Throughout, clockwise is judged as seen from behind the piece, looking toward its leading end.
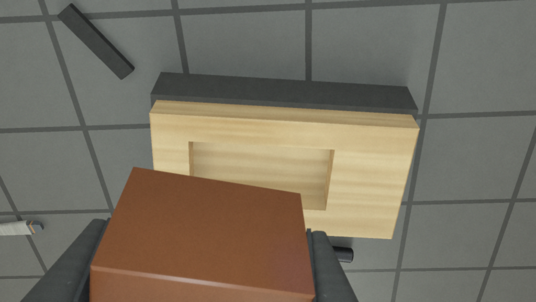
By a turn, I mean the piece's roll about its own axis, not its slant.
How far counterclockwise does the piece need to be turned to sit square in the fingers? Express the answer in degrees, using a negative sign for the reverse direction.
9
